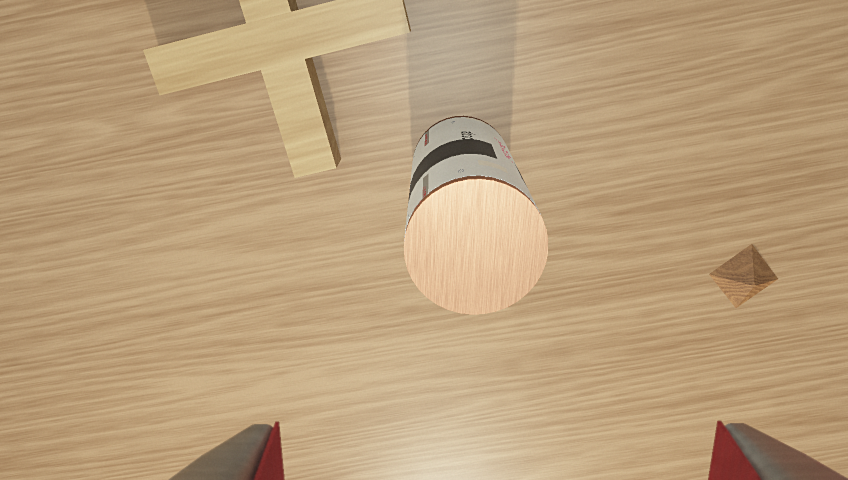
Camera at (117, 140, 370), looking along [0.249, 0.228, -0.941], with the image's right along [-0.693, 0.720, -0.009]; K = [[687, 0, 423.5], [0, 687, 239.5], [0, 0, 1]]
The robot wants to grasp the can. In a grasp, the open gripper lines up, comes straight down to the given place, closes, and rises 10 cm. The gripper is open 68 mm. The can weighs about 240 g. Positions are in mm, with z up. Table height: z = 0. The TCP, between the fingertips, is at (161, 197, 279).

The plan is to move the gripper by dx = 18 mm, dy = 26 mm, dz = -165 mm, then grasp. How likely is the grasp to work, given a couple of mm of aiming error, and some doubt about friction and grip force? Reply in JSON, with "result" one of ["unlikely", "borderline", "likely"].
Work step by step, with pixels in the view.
Open fingertips: (386, 264) and (556, 263)
Their height above the table: 114 mm
Way in: clear.
The fingers overlap it by 20 mm from their tips.
Width at the pads: 51 mm
Once gripped, the pads press on it about 10° from head-on.
Weight: about 240 g
Center of mass: (466, 198), 14 mm horizontally from the middle of where it's gripped
The pads can hold that.
Answer: {"result": "likely"}
